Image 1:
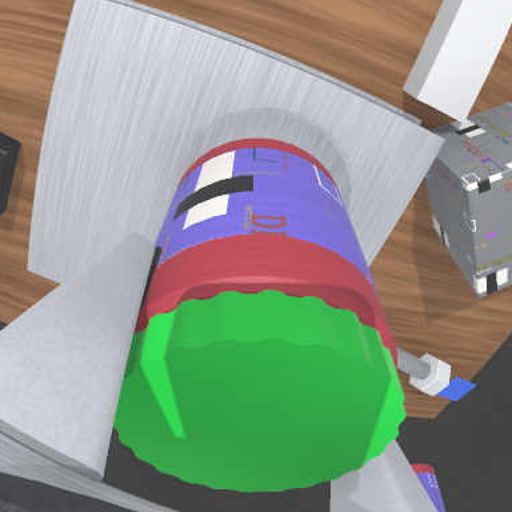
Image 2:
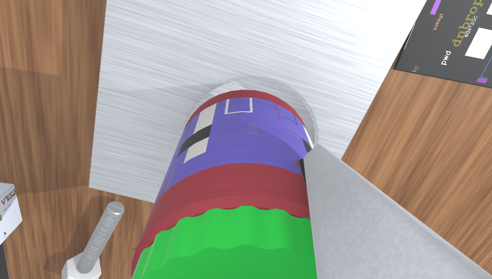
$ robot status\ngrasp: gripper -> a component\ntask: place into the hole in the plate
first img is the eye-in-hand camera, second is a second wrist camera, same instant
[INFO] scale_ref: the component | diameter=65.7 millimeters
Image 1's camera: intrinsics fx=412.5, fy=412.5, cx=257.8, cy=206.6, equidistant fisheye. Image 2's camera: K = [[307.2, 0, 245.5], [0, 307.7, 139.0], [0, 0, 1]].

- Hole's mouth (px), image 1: [263, 198]
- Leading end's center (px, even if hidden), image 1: [257, 217]
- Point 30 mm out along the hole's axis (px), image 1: [264, 237]
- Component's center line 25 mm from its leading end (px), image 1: [257, 253]
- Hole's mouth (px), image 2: [250, 142]
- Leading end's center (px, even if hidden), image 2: [245, 148]
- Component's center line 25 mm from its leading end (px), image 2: [245, 176]
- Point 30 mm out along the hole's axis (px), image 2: [251, 172]
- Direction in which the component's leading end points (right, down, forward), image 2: [0.00, -0.47, 0.88]
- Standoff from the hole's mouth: 11.3 mm
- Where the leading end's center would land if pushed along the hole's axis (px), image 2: [245, 138]
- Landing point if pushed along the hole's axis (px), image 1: [257, 203]
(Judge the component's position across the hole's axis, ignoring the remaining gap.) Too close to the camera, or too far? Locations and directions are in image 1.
Too far.
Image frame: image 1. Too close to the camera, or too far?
Too far.
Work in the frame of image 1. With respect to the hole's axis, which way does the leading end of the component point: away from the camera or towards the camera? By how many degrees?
0°
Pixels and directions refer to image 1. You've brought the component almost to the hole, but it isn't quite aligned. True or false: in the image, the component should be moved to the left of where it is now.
False
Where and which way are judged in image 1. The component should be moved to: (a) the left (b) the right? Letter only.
b
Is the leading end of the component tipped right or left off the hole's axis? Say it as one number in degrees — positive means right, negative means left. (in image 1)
0
